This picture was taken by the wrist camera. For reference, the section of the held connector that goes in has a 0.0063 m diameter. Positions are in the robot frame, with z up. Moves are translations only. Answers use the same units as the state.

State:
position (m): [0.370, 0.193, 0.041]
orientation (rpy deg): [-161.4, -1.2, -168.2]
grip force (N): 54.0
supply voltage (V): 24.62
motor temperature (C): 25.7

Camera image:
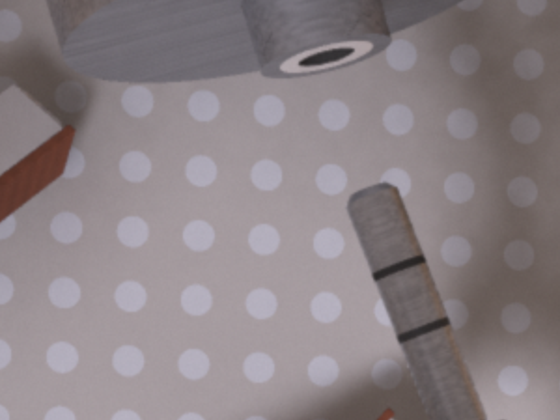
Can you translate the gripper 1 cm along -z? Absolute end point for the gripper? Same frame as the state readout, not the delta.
[0.370, 0.193, 0.031]
